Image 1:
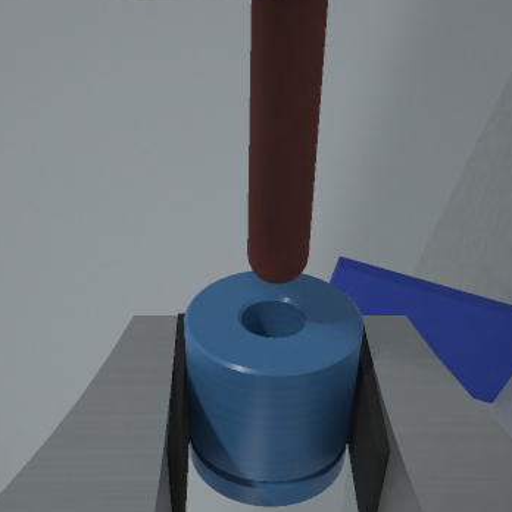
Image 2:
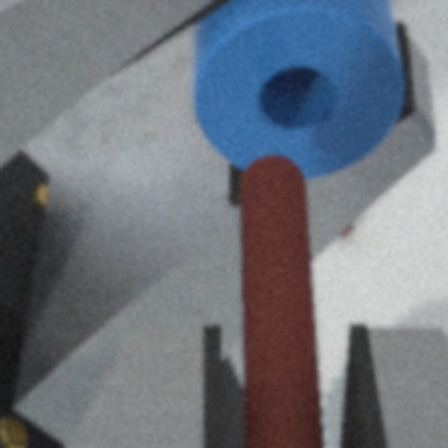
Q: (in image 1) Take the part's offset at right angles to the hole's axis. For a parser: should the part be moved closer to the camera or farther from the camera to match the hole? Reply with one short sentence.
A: It should be moved farther from the camera.
